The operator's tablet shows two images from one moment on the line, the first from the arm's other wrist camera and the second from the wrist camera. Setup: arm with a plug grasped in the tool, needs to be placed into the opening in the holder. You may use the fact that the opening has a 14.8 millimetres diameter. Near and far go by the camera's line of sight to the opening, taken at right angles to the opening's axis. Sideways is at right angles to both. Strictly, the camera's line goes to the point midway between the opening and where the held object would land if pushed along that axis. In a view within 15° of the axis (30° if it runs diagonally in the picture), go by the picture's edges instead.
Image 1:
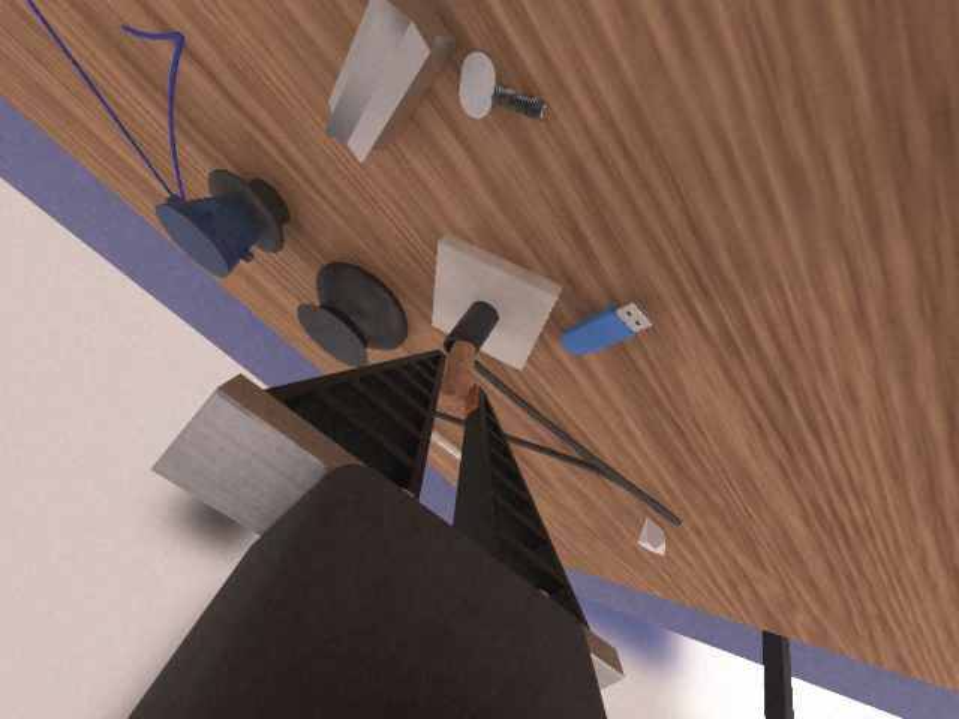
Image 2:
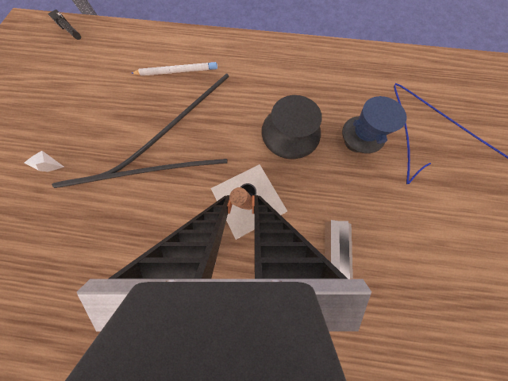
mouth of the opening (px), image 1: [458, 351]
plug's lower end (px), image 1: [464, 347]
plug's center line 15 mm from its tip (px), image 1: [456, 375]
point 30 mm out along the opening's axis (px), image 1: [426, 396]
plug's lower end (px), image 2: [248, 204]
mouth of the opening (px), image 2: [247, 191]
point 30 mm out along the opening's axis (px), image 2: [246, 181]
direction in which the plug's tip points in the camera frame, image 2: [0.29, 0.29, 0.91]
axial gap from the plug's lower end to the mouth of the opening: 5.0 mm
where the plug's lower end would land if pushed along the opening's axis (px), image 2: [249, 205]
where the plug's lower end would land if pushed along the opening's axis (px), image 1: [469, 340]
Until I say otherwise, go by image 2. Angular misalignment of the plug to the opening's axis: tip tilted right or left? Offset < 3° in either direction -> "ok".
right
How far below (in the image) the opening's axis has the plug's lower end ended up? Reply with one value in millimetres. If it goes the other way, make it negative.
13.0
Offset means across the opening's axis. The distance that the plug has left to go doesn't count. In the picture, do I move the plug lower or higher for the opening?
Move it higher in the picture.
